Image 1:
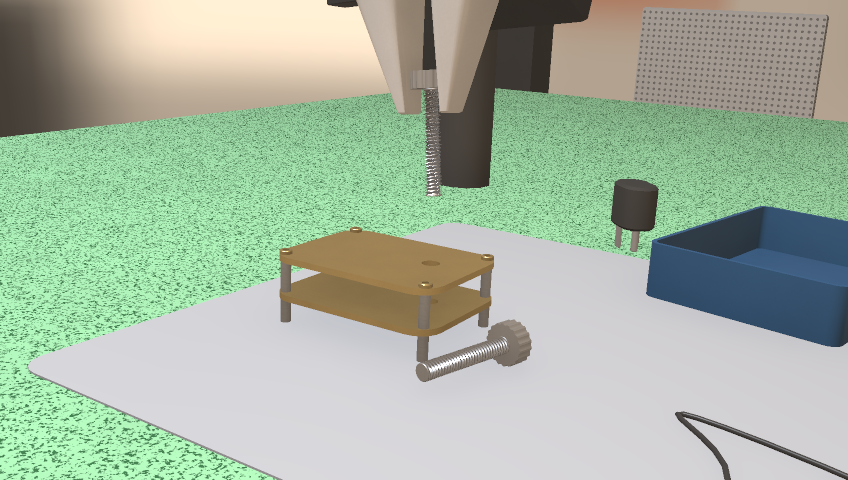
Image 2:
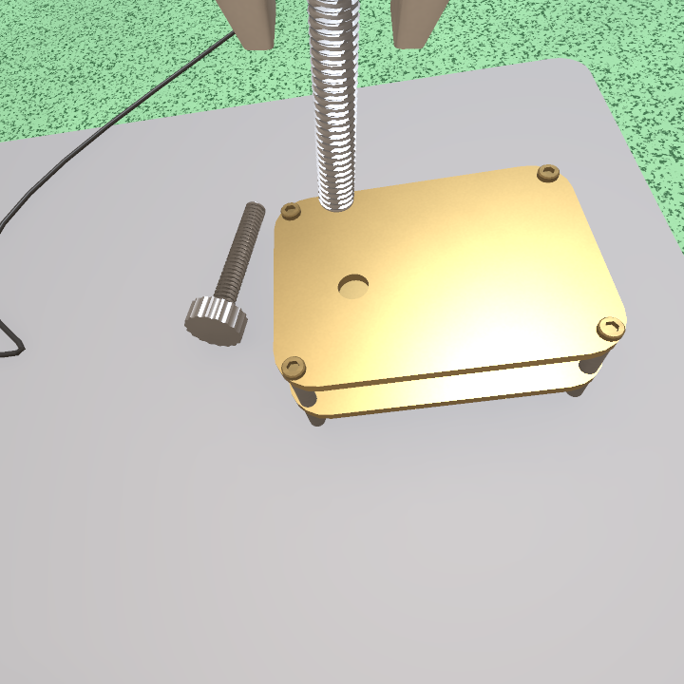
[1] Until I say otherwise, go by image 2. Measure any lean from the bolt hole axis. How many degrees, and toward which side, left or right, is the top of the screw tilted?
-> 7 degrees, right
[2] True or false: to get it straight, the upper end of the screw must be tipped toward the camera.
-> False
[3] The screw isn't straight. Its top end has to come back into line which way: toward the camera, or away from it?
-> away
